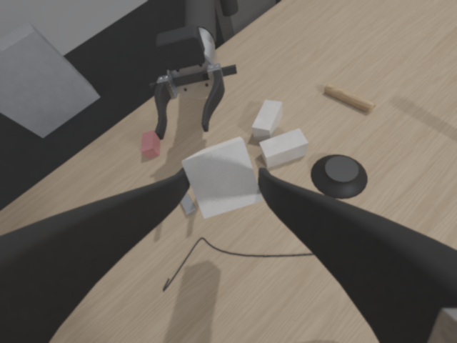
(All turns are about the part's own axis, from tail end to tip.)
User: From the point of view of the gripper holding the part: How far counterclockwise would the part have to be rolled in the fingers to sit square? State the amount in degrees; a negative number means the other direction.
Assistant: -19
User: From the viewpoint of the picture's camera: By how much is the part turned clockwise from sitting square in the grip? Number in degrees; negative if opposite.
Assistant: -19
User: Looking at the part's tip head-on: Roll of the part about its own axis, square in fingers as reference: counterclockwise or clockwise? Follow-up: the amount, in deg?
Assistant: Clockwise, 19°
